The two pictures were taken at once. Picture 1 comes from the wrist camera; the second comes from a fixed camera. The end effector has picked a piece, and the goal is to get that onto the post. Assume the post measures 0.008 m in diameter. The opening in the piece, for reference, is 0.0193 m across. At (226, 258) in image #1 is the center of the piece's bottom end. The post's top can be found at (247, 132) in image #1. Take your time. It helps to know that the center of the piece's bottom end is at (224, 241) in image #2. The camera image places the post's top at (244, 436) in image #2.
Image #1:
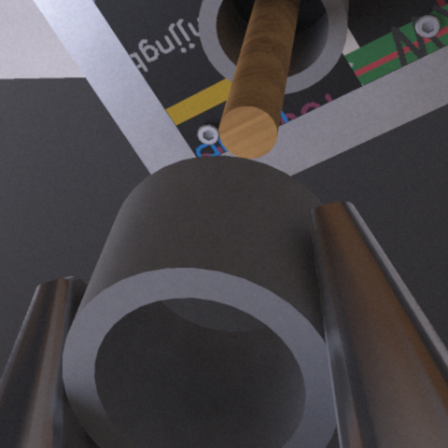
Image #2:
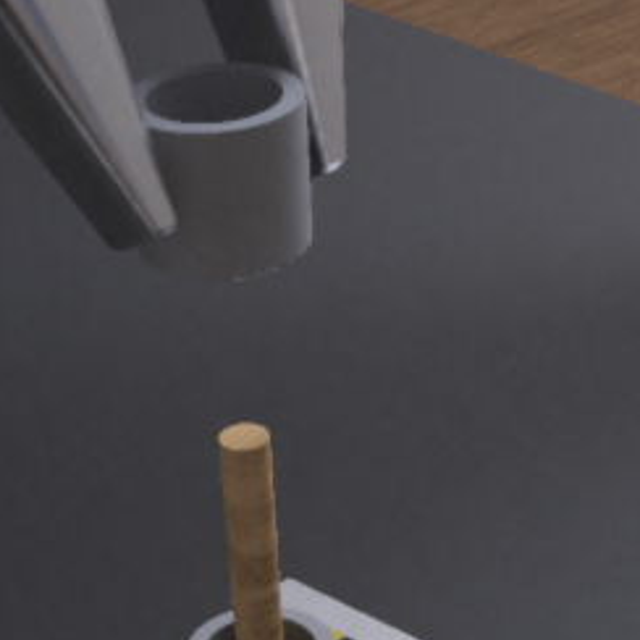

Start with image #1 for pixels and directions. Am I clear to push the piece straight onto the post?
Yes. It's lined up and straight, so guide it straight on.
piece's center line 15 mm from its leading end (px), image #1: (207, 343)
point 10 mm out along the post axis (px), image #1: (240, 166)
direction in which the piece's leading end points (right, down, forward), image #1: [0.20, -0.40, 0.89]
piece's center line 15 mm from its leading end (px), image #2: (217, 141)
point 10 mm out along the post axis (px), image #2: (239, 379)
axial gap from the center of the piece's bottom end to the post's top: 33 mm
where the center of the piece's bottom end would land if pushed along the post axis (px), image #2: (240, 440)
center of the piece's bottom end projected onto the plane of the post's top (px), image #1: (254, 126)
